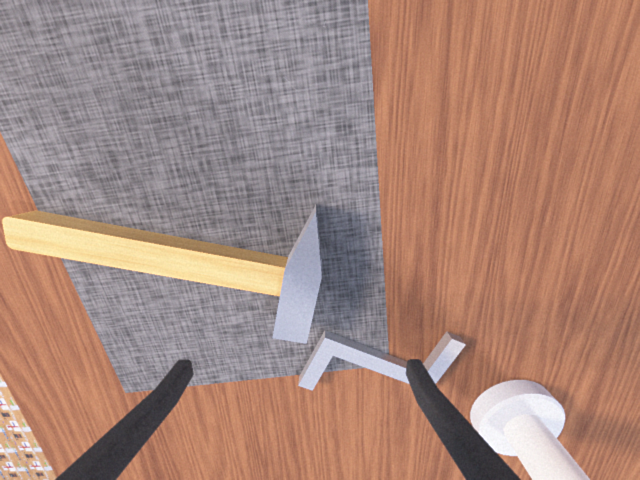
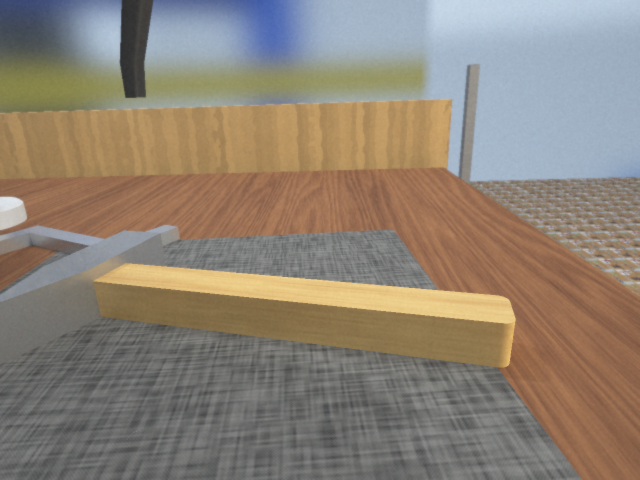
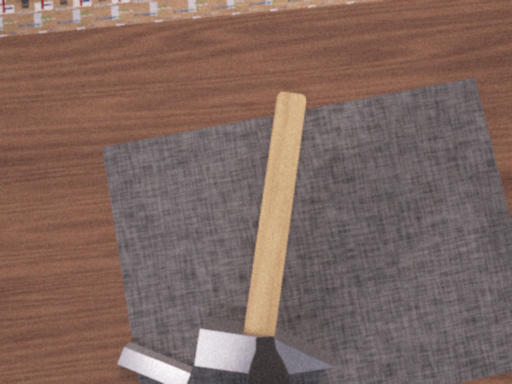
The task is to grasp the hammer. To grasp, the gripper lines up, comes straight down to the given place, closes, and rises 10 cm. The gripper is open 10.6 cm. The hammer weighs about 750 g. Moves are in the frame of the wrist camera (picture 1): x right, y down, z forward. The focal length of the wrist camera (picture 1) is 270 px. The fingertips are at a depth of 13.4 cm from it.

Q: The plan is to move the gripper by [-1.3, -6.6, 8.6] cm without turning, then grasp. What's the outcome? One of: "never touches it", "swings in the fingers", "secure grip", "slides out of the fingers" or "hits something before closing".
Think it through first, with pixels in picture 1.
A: Open fingertips: [226, 237] and [357, 237]
Their height above the table: 1.7 cm
Way in: clear.
The fingers overlap it by 1.3 cm from their tips.
Width at the pads: 1.6 cm
Once gripped, the pads press on it about 15° from head-on.
Weight: about 750 g
Center of mass: [284, 281], 4.7 cm horizontally from the middle of where it's gripped
That's more twist than the pads can resist.
Answer: swings in the fingers

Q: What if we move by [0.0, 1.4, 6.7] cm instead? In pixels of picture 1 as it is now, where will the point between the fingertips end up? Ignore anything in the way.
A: [306, 344]

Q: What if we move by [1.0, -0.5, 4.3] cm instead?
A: [320, 329]

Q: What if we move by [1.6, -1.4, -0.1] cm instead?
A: [331, 340]

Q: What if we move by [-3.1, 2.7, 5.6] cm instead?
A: [260, 368]
